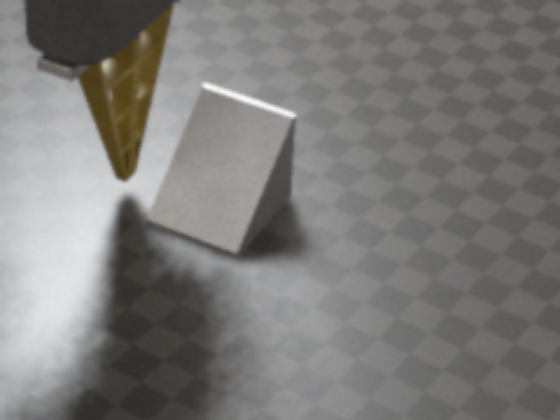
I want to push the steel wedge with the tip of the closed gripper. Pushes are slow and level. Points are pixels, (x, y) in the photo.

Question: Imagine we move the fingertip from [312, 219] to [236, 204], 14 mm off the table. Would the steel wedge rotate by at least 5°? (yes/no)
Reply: yes
